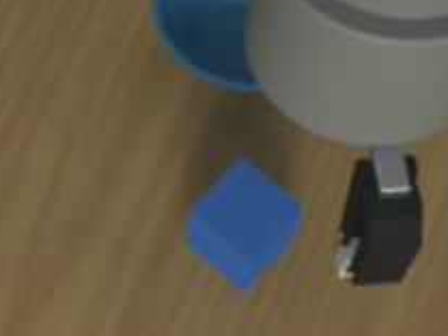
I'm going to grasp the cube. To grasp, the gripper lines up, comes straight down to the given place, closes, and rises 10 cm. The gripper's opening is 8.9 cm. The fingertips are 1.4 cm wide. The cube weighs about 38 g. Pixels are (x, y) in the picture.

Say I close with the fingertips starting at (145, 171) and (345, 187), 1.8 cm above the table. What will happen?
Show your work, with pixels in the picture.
Way in: clear.
The fingers overlap it by 1.7 cm from their tips.
They meet a corner or a slope.
That's too steep for friction to hold.
Answer: It slips out as the fingers close.
